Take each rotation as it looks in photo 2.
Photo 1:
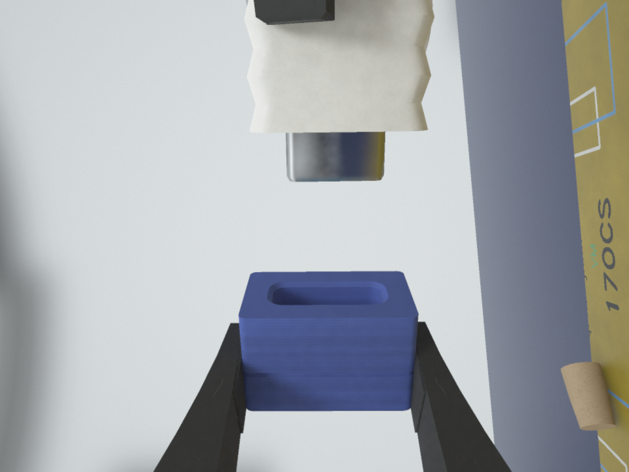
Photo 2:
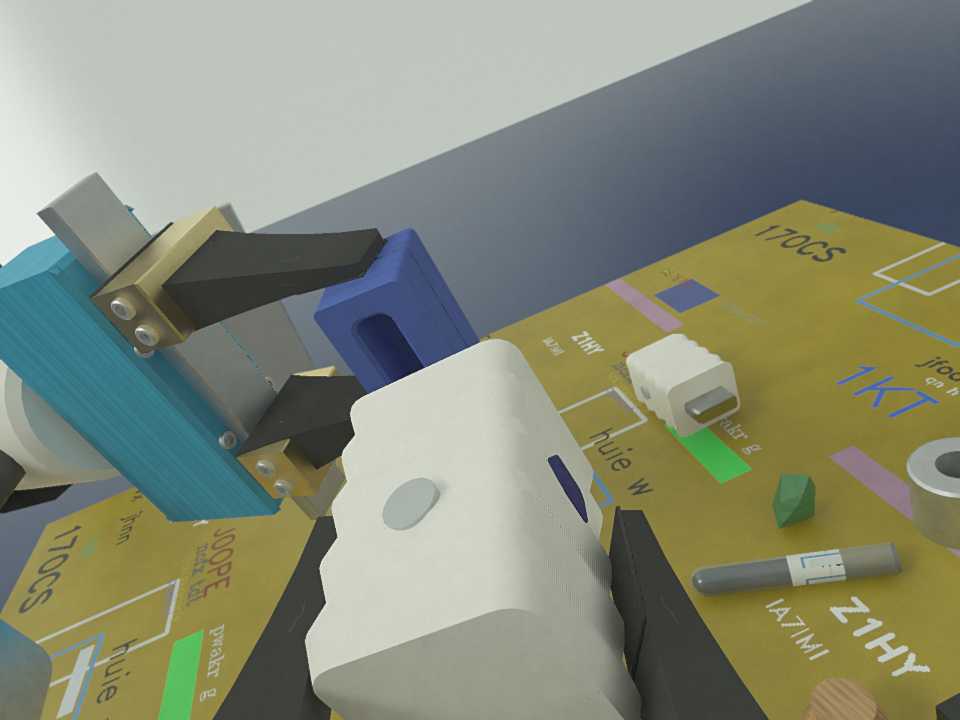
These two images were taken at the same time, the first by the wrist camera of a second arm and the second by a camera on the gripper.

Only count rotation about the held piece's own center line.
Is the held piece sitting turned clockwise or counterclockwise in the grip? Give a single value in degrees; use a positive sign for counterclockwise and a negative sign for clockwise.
+28
